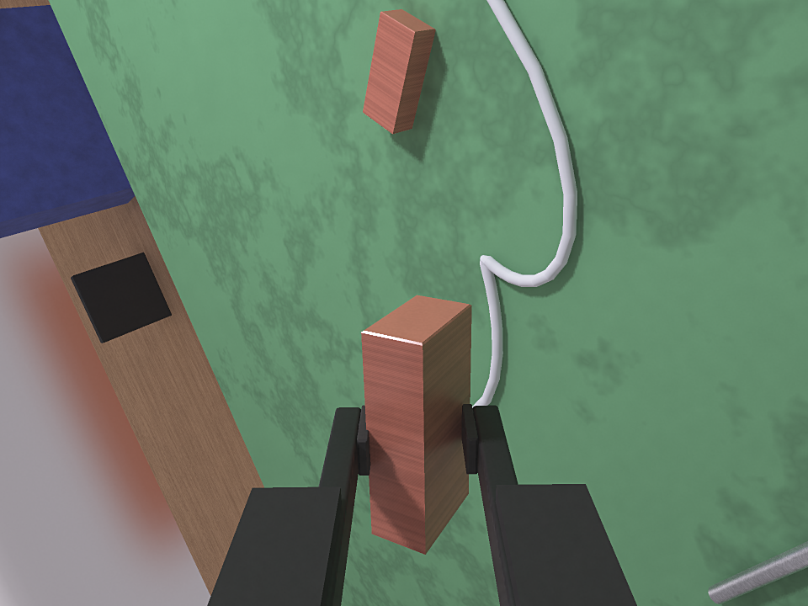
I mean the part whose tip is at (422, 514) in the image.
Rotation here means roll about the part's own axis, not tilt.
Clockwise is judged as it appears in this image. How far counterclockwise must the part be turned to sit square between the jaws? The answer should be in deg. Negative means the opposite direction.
29
